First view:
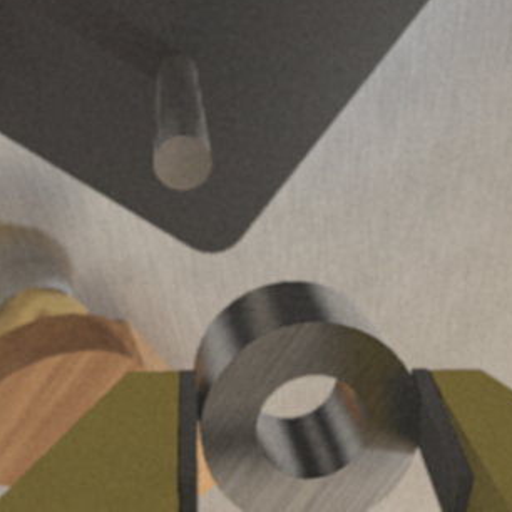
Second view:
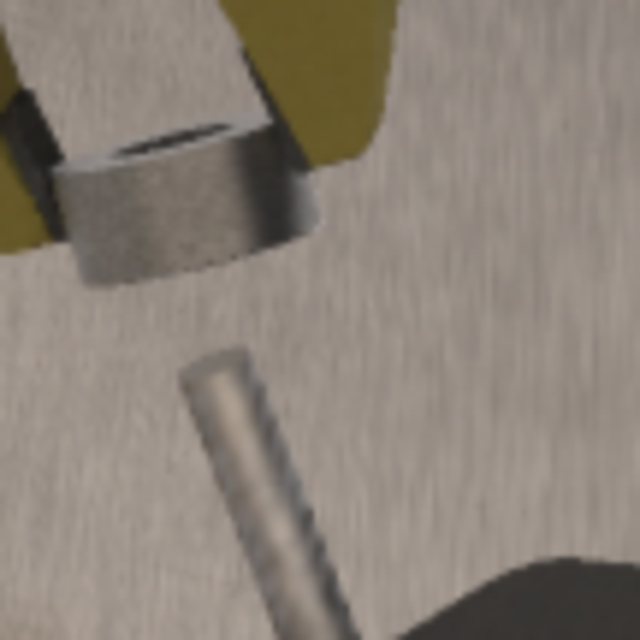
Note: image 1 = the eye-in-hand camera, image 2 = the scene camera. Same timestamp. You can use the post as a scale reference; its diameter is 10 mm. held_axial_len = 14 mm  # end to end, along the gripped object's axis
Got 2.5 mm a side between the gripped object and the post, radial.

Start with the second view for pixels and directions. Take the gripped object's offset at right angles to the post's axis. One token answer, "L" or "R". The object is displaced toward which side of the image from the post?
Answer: R

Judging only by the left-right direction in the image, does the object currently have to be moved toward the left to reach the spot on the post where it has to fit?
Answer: Yes

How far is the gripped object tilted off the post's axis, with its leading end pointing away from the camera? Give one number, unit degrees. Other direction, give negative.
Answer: -7.6

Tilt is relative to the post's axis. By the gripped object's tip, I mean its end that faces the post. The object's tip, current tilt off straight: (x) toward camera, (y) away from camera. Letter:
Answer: x

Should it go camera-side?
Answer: No.

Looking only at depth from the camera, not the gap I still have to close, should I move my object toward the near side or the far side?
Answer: Toward the far side.

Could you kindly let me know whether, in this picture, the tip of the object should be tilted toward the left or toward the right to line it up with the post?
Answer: The tip should be tilted toward the right.

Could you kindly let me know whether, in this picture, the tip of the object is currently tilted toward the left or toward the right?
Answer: The tip is tilted toward the left.
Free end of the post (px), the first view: (182, 163)
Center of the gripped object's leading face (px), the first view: (289, 372)
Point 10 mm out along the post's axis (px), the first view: (184, 187)
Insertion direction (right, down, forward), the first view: [-0.03, -0.30, 0.95]
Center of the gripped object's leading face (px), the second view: (202, 253)
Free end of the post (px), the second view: (213, 363)
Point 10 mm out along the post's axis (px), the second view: (185, 291)
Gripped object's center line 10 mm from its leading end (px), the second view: (180, 172)
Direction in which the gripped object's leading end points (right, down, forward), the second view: [0.23, 0.95, 0.22]
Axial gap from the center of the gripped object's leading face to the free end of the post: 21.5 mm
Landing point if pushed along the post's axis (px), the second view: (264, 416)
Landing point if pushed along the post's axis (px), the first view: (268, 293)
